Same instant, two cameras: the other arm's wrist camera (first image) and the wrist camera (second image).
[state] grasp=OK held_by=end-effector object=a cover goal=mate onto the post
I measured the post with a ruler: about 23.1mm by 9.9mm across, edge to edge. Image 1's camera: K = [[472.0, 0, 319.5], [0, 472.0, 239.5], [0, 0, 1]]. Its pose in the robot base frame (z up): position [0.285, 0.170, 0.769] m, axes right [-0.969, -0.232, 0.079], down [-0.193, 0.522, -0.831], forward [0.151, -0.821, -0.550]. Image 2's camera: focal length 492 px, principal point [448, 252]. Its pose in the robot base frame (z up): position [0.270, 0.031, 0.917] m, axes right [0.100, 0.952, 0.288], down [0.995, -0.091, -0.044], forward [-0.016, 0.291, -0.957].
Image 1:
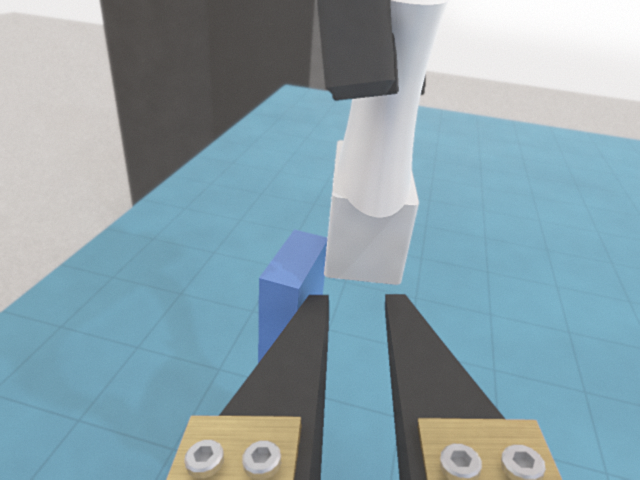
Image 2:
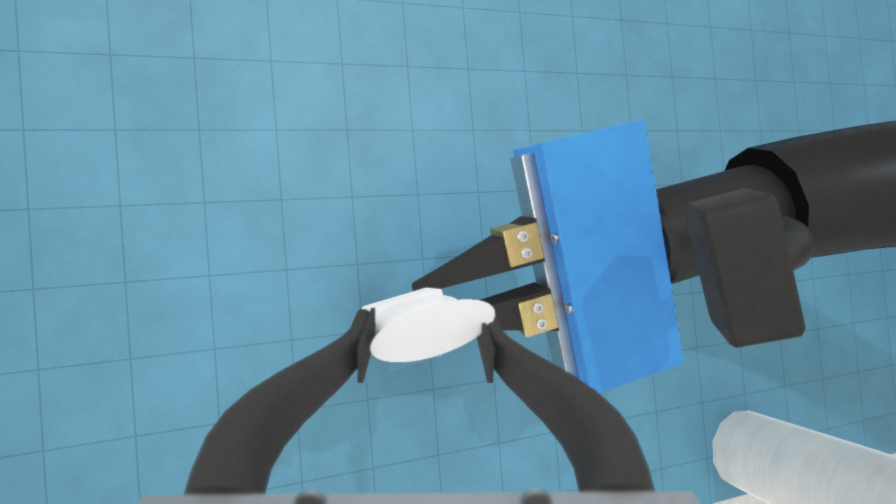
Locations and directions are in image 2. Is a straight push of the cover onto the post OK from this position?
Not yet. Roll the cover 14° clockwise, as seen from its tail end. Shift the cover 8 mm right and 14 mm toward the bottom of the picture. Then guide it straight on.
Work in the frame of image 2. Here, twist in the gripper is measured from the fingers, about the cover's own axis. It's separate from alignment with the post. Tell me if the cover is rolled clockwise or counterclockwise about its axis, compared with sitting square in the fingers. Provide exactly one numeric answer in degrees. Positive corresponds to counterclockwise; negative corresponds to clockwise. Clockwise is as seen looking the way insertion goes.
16
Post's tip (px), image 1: [296, 256]
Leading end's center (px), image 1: [361, 244]
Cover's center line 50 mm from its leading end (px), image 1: [395, 30]
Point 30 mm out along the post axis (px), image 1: [303, 142]
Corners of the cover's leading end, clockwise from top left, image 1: [330, 210], [392, 216], [401, 286], [323, 278]
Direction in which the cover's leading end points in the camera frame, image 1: [-0.08, 0.83, 0.55]
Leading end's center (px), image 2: [400, 316]
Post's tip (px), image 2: [417, 347]
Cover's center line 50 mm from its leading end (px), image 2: [429, 327]
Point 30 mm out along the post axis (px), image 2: [434, 358]
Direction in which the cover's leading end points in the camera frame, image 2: [-0.29, 0.04, 0.96]
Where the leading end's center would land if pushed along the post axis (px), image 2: [399, 315]
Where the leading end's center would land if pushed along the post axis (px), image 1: [360, 253]
